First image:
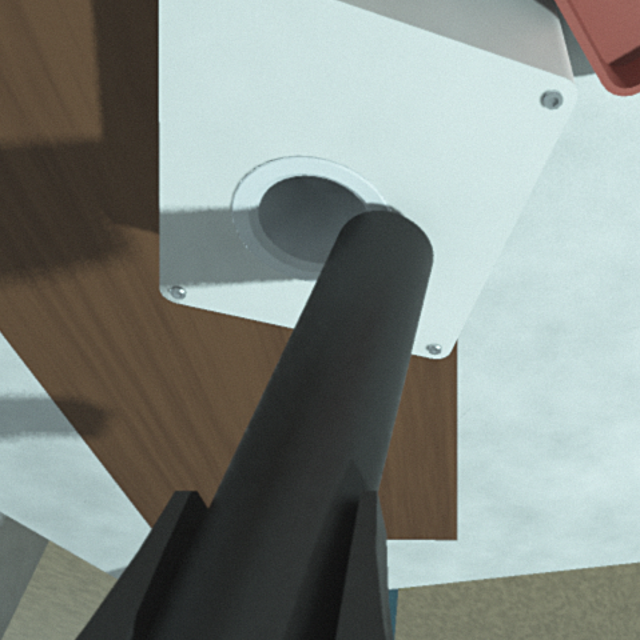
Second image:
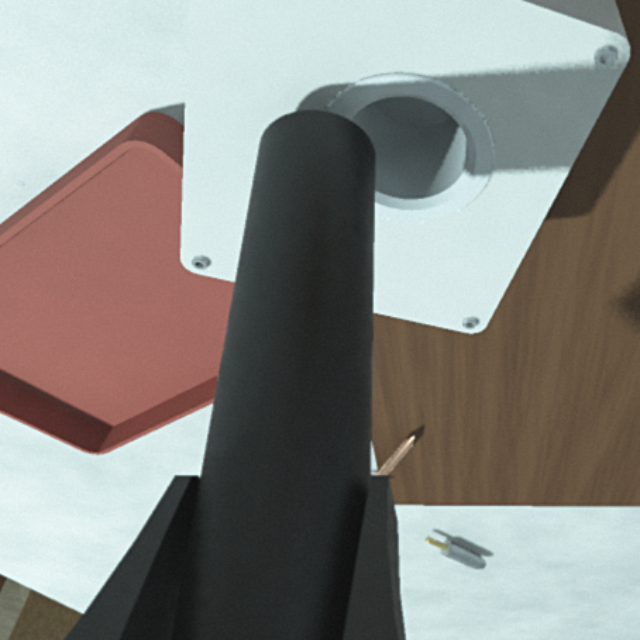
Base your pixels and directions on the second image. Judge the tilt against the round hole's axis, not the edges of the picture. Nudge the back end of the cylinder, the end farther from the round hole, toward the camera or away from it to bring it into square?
Toward the camera
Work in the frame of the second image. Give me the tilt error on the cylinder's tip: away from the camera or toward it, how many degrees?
Toward the camera, 5°
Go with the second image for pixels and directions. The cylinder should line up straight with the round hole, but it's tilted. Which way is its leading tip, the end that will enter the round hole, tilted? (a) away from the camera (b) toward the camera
b
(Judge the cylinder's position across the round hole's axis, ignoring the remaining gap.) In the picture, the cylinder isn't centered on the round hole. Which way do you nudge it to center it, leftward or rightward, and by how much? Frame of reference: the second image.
Rightward, 19.9 mm
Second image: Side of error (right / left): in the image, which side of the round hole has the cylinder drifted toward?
Left
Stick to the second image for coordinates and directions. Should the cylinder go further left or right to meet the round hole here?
right
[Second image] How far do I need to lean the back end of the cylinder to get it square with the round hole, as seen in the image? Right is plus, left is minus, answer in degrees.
-7°
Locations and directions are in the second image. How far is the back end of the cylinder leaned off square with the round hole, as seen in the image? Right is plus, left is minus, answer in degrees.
7°
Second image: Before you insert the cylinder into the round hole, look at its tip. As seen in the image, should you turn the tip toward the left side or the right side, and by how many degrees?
The right side, 7 degrees
